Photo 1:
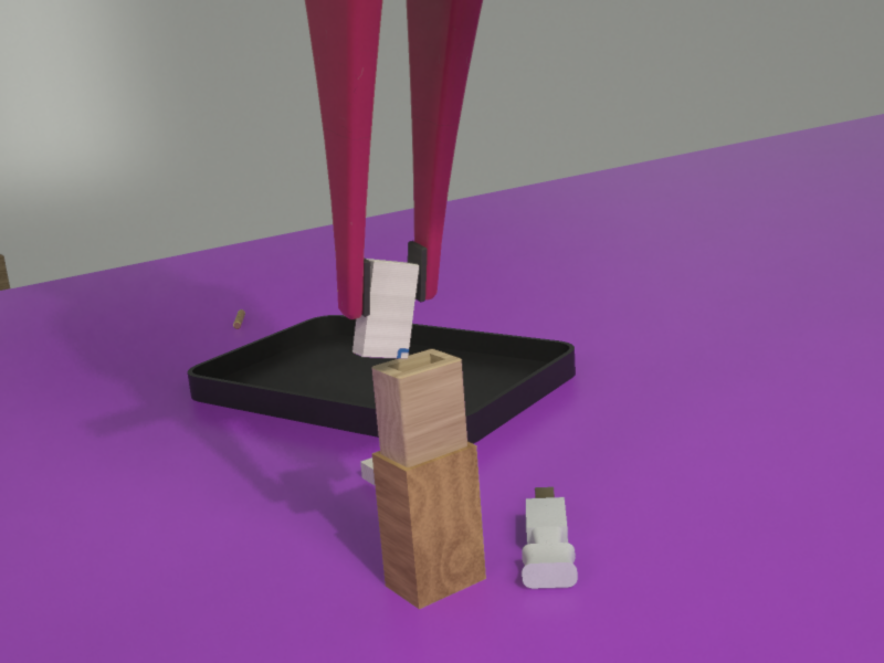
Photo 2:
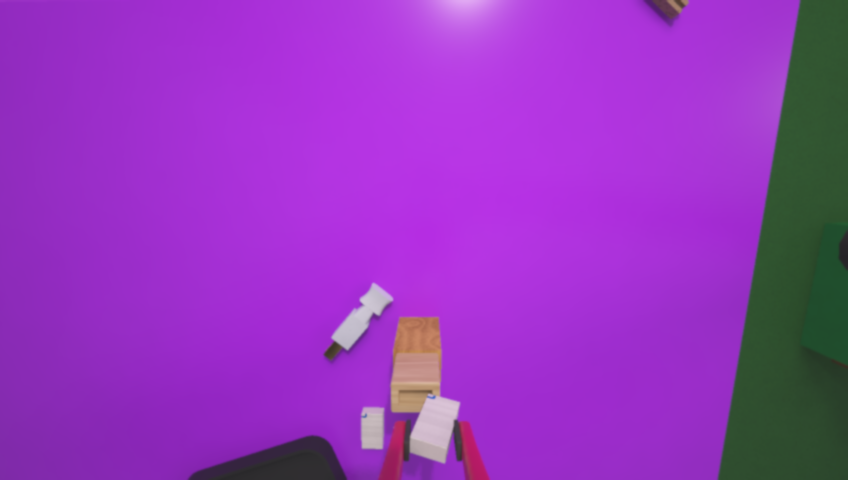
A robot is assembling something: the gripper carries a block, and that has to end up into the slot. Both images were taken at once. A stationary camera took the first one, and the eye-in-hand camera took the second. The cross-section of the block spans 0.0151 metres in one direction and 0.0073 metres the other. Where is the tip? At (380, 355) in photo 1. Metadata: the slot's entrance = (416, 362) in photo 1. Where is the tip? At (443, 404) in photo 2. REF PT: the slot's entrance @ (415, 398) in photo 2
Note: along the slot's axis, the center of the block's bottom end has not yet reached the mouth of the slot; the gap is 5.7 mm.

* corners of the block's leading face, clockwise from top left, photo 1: (352, 352), (396, 354), (407, 358), (362, 357)
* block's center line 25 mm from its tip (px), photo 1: (389, 273)
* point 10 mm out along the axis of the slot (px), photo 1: (413, 331)
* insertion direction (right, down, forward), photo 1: [0.08, 0.96, 0.28]
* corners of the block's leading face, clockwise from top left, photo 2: (428, 393), (459, 402), (457, 415), (426, 406)
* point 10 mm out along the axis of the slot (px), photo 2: (414, 411)
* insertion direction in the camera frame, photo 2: [0.00, -0.19, 0.98]
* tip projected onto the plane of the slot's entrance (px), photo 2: (442, 397)
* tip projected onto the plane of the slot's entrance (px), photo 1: (381, 373)

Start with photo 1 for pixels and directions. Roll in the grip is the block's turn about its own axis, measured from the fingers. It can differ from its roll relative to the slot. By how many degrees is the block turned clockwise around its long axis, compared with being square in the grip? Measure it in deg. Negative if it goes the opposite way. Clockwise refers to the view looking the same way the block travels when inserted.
7

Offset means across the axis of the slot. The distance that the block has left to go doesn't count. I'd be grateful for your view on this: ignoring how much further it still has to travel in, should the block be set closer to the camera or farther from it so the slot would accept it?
farther

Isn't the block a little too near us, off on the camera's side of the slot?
Yes

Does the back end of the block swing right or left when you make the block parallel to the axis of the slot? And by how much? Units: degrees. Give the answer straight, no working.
left, 12°

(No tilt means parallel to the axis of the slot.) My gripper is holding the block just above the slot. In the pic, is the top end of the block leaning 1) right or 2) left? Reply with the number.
1

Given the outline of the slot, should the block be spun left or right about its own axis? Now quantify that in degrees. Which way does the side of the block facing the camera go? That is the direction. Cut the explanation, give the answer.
right, 7°

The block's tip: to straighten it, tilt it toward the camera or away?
Away, by 9°.

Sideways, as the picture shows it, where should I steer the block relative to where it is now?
Further right

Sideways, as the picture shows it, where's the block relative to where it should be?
Too far left
